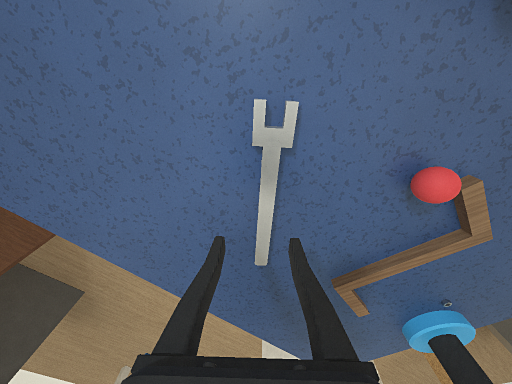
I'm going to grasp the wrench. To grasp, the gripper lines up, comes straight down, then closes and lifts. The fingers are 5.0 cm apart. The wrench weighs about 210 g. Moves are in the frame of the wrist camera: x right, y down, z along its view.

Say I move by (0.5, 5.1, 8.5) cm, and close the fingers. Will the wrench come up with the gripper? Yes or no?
No

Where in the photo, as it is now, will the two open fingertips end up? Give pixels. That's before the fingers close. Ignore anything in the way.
(240, 265) and (280, 267)

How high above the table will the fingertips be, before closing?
0.5 cm

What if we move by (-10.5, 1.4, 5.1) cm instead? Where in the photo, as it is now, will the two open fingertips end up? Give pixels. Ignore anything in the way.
(134, 243) and (181, 244)

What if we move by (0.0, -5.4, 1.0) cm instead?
(227, 176) and (286, 177)
